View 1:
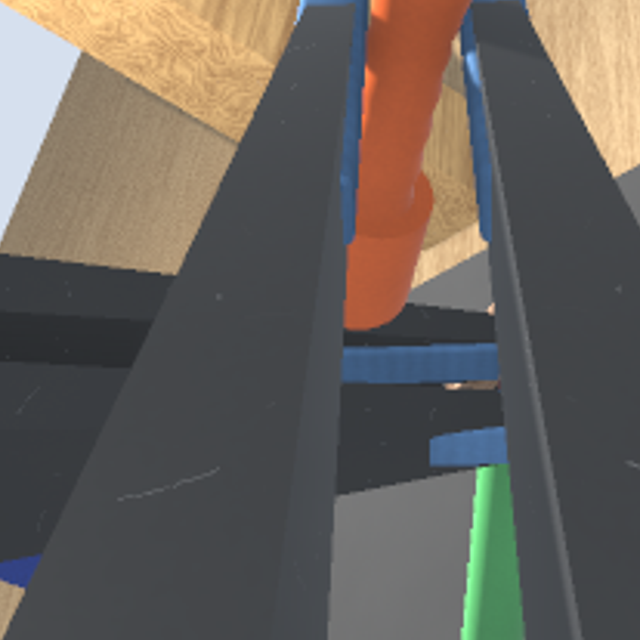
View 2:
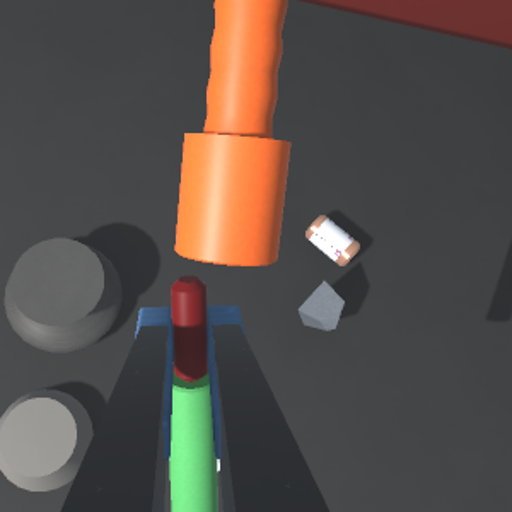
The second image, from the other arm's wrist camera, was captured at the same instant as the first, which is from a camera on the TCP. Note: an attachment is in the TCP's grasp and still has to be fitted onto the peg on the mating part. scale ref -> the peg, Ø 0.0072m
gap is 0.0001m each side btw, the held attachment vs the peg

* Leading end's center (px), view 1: (353, 281)
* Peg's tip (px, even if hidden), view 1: (529, 320)
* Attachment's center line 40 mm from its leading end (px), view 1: (408, 47)
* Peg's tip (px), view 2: (188, 279)
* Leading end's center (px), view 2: (225, 255)
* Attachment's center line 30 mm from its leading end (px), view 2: (247, 42)
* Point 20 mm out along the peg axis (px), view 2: (185, 178)
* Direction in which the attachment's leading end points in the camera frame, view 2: [-0.08, 0.98, 0.18]
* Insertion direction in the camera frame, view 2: [0.03, 0.95, 0.32]
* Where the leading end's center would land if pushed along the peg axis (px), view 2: (226, 336)
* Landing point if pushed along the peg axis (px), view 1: (351, 353)
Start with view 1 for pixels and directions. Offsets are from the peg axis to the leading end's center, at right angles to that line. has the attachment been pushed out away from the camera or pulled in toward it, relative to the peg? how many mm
pulled in toward the camera, 9 mm
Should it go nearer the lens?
No
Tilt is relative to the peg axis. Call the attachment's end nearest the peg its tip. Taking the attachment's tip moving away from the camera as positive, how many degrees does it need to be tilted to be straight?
-5°
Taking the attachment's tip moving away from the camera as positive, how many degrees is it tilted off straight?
5°
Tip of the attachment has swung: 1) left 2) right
1
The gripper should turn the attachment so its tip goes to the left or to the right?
So the tip goes to the right.
